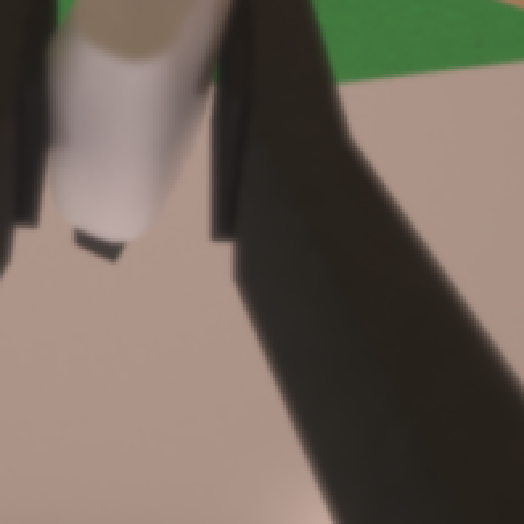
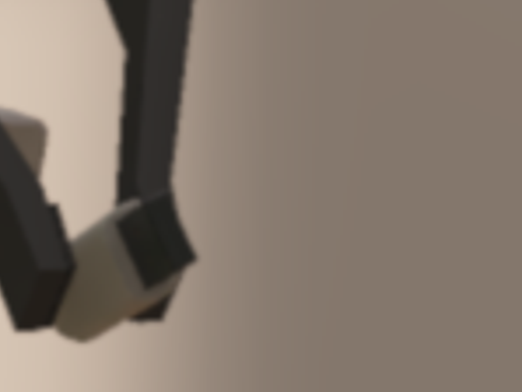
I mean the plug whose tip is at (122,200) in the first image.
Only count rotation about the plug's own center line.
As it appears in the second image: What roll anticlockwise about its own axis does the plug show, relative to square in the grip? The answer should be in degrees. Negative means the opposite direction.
22
